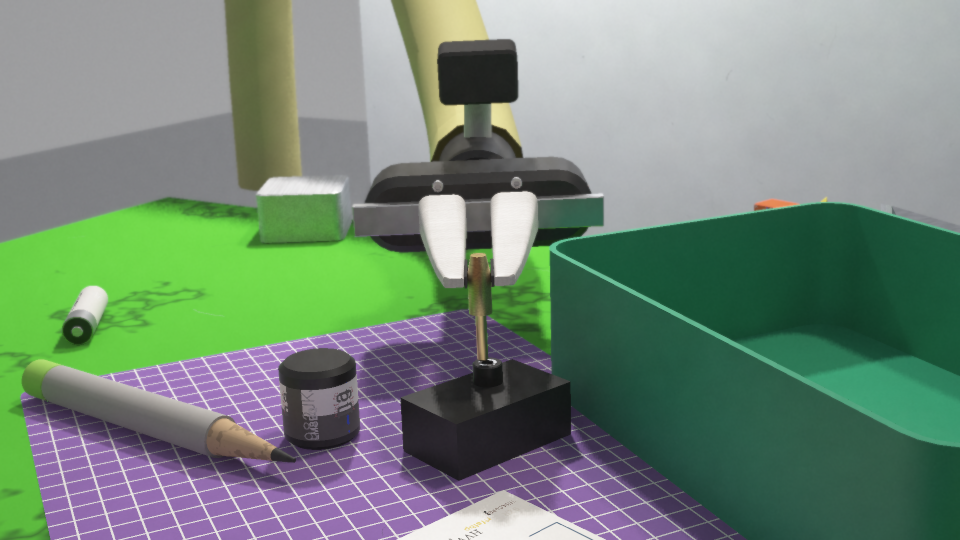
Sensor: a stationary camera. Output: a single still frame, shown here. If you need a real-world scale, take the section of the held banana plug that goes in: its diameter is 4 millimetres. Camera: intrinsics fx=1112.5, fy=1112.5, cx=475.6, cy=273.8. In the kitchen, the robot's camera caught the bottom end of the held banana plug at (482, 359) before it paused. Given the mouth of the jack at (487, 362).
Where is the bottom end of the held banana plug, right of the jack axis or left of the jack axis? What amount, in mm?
Left, 1.6 mm
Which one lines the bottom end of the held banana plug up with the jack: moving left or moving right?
Right
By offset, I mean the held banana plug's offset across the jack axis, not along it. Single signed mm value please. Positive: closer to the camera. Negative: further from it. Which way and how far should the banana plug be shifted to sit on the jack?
-1.9
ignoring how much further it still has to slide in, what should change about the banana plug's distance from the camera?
make it farther
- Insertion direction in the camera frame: [0.03, 0.96, 0.29]
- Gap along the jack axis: 1.9 mm
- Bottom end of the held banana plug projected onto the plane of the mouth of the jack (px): (483, 364)
